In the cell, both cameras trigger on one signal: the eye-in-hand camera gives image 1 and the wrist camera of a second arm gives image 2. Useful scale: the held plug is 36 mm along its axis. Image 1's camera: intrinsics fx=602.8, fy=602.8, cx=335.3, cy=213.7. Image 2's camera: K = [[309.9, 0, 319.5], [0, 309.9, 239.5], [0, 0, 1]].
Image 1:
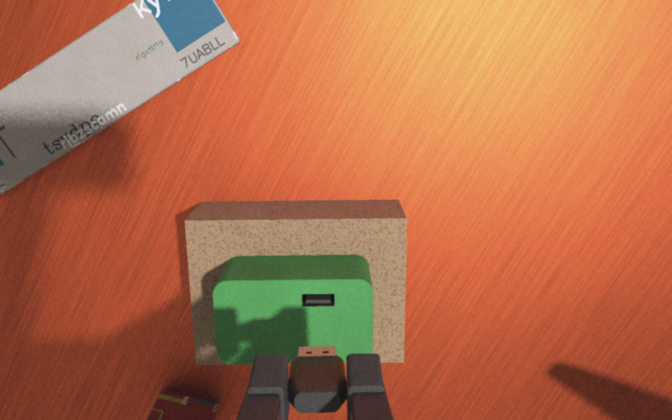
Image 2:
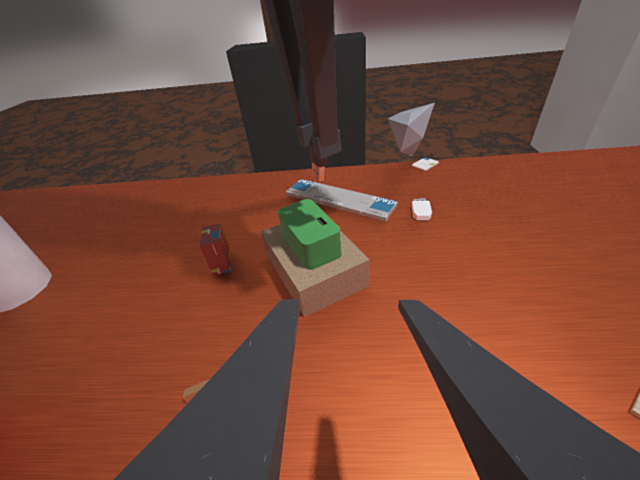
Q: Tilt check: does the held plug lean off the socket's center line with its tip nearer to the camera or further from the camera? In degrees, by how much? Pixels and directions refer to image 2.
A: 2° nearer
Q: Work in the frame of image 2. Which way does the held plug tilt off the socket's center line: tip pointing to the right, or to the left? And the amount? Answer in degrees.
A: 7° left
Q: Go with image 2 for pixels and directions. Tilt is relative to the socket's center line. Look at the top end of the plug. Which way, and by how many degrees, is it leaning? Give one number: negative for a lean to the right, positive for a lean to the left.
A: -7°
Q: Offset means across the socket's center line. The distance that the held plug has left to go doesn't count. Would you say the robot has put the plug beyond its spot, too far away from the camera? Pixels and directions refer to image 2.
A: No
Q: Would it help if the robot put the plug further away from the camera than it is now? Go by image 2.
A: Yes
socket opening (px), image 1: (318, 300)
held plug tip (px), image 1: (317, 352)
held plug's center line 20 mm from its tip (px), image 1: (317, 378)
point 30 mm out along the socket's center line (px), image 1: (316, 335)
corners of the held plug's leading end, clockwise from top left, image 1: (298, 346), (336, 345), (336, 359), (298, 360)
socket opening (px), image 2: (321, 221)
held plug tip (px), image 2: (317, 177)
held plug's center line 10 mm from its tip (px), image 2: (318, 165)
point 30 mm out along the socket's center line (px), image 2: (318, 191)
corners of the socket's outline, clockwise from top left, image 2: (315, 218), (320, 216), (327, 223), (322, 225)
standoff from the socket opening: 42.9 mm
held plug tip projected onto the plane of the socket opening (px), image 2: (322, 221)
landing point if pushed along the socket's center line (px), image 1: (320, 299)
